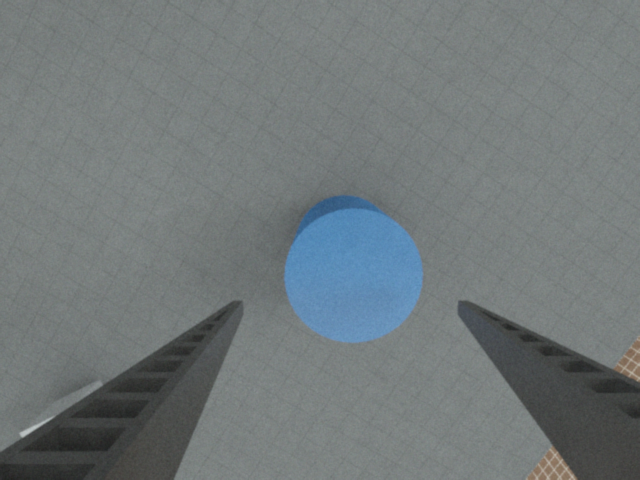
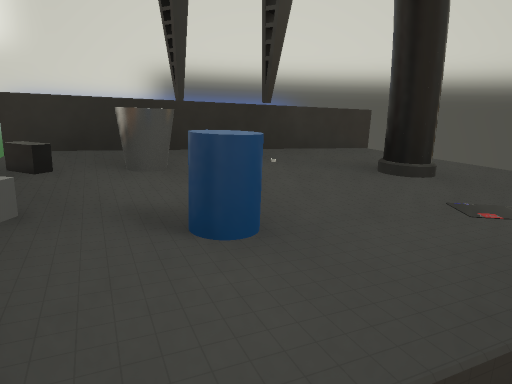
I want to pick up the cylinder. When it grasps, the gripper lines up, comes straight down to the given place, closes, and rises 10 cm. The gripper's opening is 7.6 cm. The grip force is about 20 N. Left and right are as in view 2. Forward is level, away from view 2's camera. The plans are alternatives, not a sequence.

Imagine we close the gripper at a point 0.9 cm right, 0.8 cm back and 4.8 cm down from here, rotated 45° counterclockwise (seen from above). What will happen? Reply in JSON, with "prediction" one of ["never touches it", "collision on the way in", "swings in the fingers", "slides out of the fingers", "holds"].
{"prediction": "holds"}

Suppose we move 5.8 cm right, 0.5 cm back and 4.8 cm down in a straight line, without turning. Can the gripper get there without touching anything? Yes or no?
No

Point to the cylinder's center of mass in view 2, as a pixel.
(225, 181)

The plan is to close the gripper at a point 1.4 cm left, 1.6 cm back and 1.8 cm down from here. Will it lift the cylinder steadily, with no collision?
No.

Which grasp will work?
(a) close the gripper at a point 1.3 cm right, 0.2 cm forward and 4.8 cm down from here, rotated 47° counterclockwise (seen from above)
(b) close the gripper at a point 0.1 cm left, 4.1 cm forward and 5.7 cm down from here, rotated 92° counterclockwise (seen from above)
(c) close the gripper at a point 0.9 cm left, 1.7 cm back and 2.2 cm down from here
(a)

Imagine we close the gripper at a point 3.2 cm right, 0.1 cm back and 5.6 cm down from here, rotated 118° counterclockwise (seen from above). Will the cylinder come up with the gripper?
No

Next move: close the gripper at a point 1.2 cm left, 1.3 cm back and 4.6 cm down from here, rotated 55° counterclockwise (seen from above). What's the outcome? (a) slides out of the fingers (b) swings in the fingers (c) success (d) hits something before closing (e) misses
d

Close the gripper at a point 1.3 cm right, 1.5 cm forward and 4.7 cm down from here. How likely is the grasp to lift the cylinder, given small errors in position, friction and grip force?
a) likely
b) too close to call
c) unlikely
b
